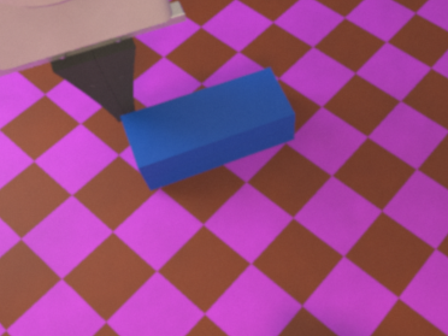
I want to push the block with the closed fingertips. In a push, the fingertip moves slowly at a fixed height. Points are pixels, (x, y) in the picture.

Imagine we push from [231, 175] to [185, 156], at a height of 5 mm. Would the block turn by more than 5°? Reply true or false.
true
